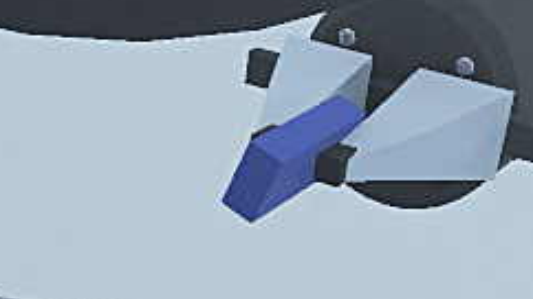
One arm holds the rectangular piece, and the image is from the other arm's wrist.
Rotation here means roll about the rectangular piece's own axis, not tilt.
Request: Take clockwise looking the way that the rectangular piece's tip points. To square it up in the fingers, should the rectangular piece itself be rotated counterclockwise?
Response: no
